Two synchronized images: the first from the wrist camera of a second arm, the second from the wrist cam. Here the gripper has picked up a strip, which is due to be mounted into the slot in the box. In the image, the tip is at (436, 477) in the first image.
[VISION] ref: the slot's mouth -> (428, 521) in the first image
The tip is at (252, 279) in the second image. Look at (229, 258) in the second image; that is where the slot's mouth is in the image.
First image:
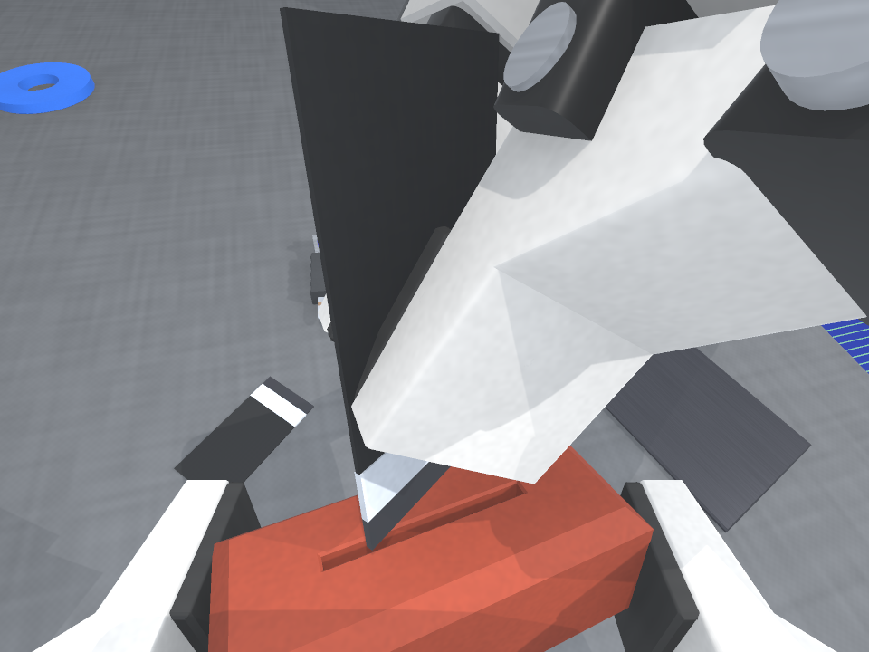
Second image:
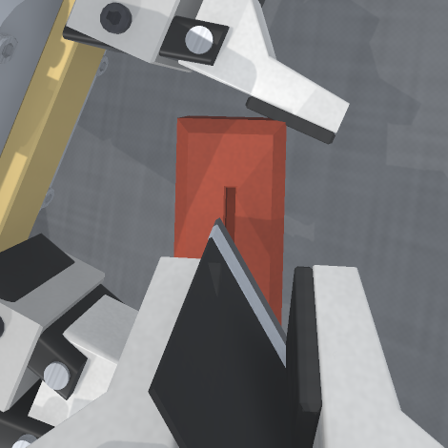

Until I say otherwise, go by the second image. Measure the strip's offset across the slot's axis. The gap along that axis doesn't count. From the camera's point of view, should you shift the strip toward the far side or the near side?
The near side
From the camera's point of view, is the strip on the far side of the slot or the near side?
The far side
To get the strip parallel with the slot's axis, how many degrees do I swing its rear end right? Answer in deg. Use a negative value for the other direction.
1
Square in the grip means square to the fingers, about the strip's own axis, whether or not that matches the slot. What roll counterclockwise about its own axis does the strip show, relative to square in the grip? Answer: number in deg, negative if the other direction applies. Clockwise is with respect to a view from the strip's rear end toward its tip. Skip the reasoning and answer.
32
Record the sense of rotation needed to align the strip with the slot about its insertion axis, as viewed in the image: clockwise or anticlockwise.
clockwise
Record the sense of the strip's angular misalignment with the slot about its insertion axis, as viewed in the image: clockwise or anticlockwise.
anticlockwise
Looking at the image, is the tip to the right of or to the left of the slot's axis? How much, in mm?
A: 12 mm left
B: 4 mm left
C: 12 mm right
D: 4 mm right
D
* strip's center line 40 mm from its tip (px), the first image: (418, 75)
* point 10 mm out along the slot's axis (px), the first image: (422, 451)
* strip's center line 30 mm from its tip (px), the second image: (243, 405)
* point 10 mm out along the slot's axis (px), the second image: (224, 282)
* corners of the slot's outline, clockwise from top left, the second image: (225, 187), (235, 187), (232, 329), (222, 329)
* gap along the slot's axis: 2 mm
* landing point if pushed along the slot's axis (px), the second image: (252, 275)
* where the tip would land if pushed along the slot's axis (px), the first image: (437, 487)
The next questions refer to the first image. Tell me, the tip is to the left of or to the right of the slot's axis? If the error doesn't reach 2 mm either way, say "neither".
neither
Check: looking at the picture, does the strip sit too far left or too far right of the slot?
Too far right
